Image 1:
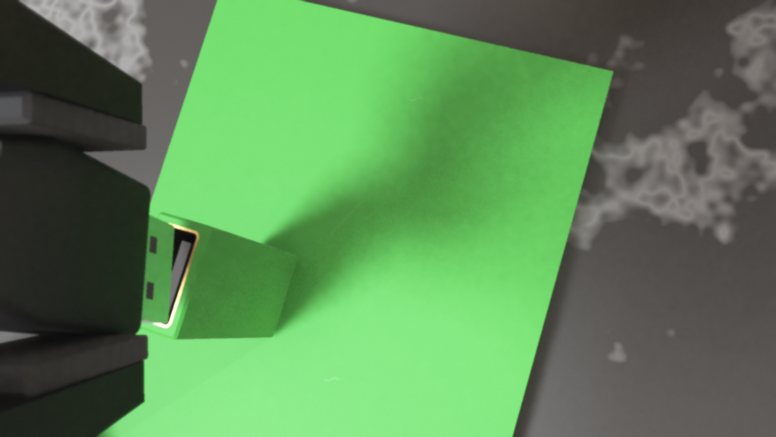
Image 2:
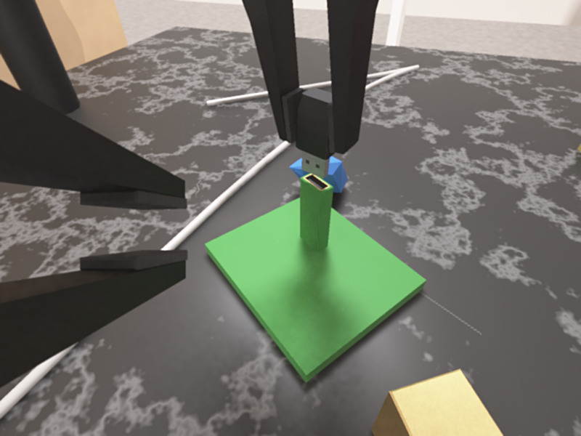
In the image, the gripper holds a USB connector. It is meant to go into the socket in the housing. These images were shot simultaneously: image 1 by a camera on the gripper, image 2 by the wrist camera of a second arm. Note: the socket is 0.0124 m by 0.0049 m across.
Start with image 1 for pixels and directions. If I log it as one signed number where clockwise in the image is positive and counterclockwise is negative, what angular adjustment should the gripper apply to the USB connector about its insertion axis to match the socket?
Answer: 17°
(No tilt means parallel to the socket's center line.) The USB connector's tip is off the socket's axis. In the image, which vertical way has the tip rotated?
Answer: Down
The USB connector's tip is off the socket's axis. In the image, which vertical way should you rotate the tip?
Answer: Up
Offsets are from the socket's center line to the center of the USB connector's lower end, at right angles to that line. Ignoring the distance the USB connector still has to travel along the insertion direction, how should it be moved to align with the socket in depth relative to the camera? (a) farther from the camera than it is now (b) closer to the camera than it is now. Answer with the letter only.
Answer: a
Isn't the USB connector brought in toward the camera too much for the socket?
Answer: Yes
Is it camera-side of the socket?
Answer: Yes.
